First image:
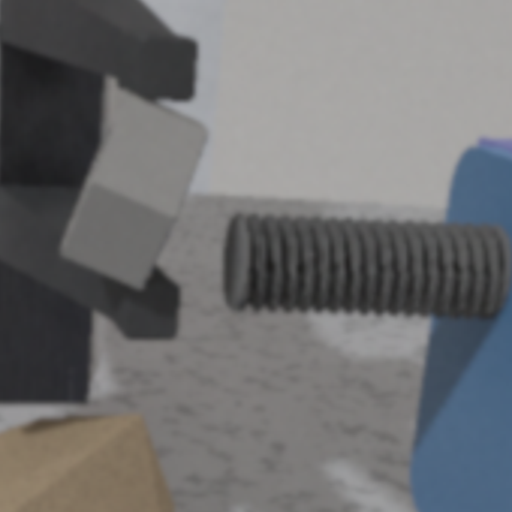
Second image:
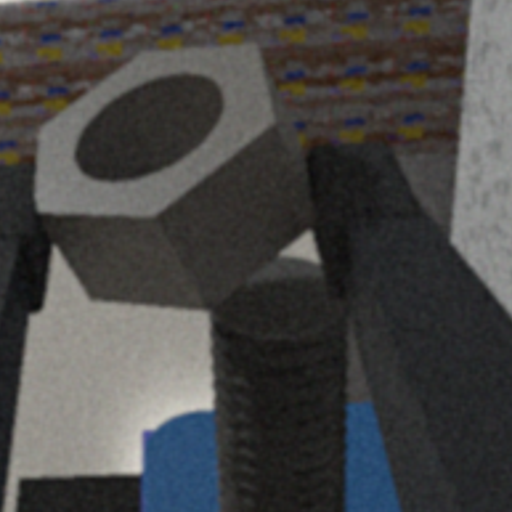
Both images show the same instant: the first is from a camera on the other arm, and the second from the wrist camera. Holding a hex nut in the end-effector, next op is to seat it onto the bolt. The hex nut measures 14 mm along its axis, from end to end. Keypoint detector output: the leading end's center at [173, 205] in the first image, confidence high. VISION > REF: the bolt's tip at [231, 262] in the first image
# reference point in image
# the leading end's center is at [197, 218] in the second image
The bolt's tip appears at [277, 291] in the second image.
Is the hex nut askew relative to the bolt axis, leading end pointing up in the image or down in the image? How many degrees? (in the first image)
21° down

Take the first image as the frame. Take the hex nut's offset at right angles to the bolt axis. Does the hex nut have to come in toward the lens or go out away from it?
out

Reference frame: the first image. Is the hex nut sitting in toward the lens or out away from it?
in

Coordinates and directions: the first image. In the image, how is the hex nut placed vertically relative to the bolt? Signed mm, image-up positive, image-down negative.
+8.3 mm

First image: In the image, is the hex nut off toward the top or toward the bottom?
Top
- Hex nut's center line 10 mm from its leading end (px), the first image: [114, 179]
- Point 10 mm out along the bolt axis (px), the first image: [170, 259]
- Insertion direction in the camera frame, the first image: [0.99, 0.00, 0.17]
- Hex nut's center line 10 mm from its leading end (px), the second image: [161, 151]
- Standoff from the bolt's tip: 10.1 mm
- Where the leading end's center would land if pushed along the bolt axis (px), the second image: [202, 294]
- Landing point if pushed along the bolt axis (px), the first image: [236, 208]

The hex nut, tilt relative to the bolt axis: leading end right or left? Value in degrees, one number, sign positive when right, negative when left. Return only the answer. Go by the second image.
19
